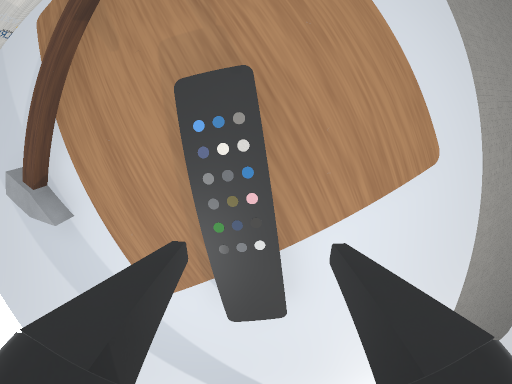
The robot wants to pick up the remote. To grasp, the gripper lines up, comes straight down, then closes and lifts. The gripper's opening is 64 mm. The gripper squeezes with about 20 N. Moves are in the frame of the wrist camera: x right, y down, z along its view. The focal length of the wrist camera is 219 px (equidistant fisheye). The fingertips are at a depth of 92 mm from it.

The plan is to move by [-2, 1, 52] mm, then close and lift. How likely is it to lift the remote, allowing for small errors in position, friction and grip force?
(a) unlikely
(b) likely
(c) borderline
a

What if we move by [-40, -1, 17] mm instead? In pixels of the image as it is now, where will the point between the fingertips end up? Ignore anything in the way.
[182, 240]

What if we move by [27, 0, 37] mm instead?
[302, 235]
